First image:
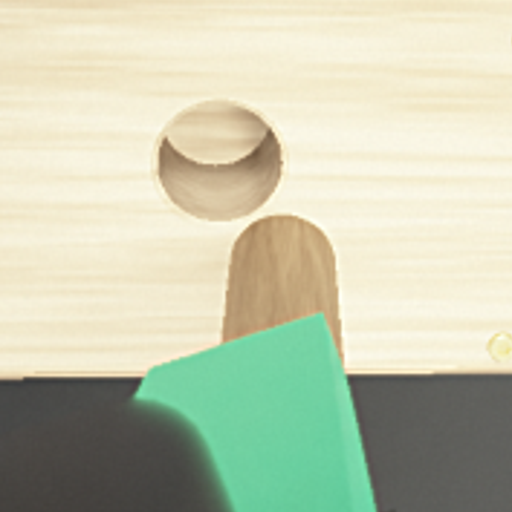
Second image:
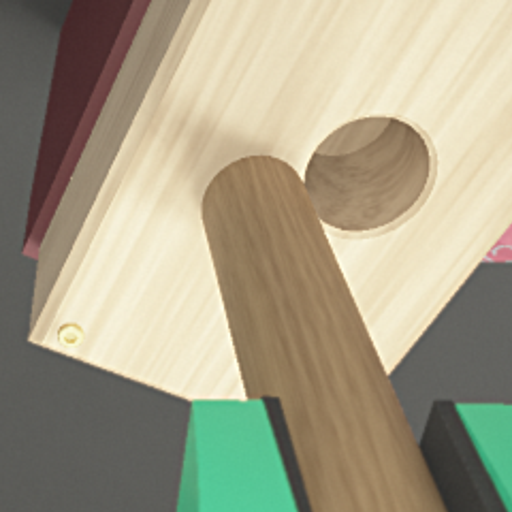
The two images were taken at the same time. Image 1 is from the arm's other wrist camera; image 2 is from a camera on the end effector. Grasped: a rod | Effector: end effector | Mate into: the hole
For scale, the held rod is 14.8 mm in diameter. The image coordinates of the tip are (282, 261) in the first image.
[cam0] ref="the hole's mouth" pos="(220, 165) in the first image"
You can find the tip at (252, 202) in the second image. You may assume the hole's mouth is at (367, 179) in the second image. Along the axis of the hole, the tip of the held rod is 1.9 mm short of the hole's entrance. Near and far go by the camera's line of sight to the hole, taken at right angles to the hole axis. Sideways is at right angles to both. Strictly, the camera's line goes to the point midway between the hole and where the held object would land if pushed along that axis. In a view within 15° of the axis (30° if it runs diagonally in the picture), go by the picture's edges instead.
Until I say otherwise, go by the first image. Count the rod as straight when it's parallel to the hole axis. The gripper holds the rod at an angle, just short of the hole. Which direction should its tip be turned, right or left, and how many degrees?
Left, 4 degrees
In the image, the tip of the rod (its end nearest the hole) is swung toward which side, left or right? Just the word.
right
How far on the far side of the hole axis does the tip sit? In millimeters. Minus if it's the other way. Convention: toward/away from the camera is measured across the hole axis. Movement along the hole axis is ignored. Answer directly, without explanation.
14.7
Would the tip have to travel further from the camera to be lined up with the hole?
No
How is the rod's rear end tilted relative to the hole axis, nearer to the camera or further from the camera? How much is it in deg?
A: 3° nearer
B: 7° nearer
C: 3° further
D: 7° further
A
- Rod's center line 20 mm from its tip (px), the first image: (281, 317)
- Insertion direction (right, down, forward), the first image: [-0.07, -0.32, 0.94]
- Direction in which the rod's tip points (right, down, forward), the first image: [0.00, -0.29, 0.96]
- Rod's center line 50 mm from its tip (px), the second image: (321, 406)
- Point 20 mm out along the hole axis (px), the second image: (391, 253)
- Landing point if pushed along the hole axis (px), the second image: (251, 196)
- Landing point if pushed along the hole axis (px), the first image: (281, 255)
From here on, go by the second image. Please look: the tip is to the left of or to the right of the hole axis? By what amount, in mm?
Left, 15.9 mm
